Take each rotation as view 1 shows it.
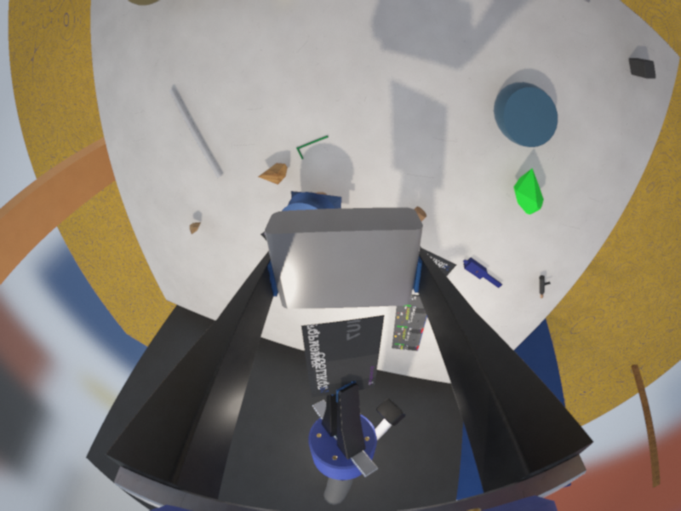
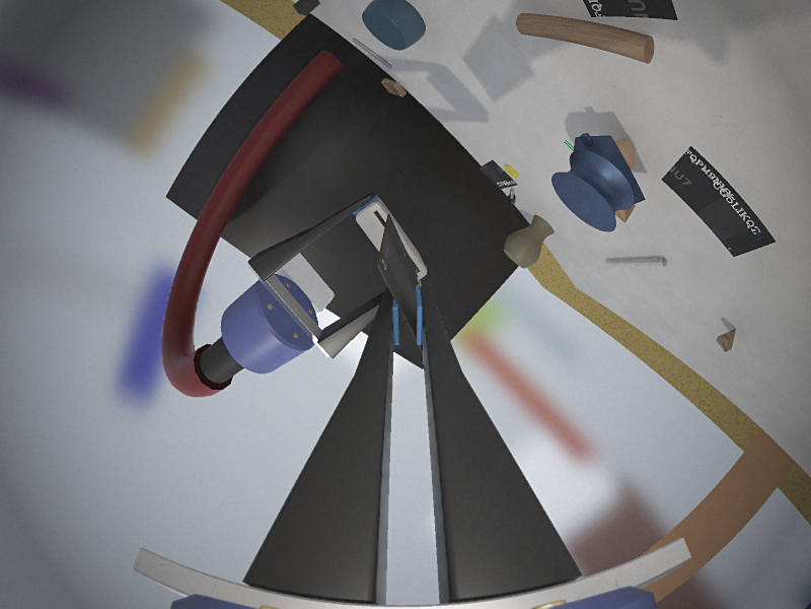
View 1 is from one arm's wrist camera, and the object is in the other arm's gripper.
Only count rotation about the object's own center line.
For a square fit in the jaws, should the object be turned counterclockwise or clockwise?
counterclockwise

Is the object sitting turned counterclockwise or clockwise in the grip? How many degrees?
clockwise, 22 degrees

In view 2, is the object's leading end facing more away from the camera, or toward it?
away
